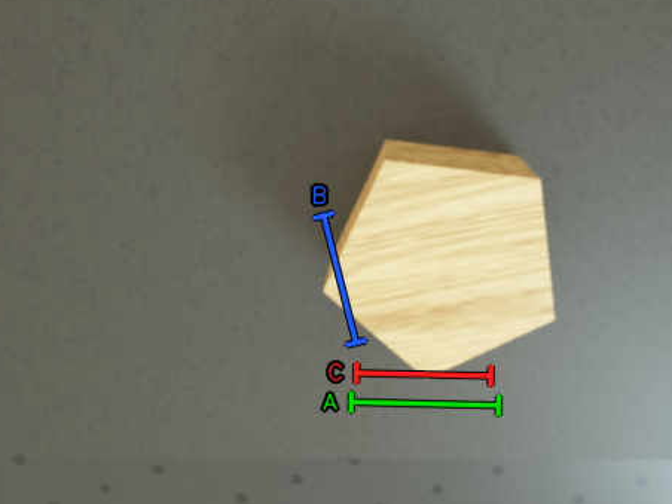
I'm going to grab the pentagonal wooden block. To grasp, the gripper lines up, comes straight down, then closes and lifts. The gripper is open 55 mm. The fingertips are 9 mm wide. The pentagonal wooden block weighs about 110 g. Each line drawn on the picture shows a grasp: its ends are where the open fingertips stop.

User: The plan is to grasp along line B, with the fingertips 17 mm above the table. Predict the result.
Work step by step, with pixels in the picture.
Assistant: Open fingertips: (323, 215) and (355, 342)
Way in: clear.
The fingers overlap it by 24 mm from their tips.
They only catch its edge, so the first finger pushes it aside.
Answer: A finger catches its edge, and pushes it aside.
